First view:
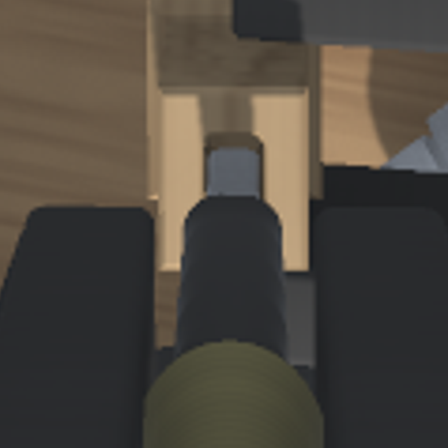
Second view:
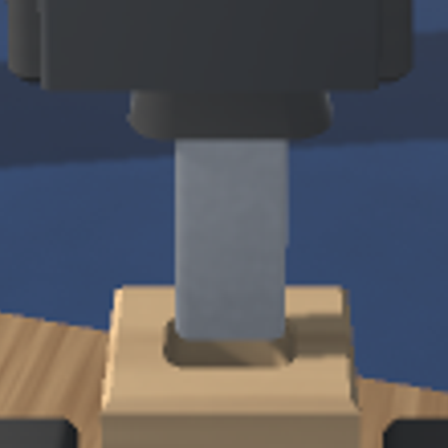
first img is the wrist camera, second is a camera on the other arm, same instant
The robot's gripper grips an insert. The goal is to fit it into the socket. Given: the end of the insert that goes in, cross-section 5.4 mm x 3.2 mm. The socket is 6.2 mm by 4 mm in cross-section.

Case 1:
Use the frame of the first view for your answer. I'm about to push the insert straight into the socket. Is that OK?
Yes. It's lined up and straight, so push it straight in.
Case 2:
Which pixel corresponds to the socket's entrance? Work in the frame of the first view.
x=233, y=181
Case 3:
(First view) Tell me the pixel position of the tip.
x=233, y=188
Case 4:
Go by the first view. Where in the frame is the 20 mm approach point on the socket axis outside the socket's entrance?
x=231, y=351
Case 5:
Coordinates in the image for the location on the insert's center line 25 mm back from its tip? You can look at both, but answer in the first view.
x=231, y=419
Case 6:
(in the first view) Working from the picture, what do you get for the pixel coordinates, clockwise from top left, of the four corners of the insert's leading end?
x=209, y=147, x=258, y=147, x=258, y=229, x=209, y=229
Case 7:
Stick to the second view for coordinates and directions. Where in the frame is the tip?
x=231, y=321
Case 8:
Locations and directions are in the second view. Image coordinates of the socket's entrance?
x=231, y=340
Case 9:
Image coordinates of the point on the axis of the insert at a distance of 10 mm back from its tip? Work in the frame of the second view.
x=230, y=134
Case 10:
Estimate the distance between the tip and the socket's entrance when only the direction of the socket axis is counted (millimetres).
1 mm
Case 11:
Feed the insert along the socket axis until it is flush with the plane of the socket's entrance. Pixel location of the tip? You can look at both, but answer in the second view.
x=231, y=340
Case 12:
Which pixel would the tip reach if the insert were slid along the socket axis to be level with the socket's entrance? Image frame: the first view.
x=233, y=181
